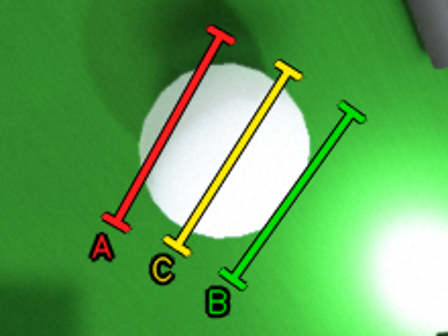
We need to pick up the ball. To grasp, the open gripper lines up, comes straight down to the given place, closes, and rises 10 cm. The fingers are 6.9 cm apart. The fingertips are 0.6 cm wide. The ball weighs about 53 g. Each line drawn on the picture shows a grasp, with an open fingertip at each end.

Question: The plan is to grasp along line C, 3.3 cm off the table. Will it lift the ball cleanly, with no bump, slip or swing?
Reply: Yes
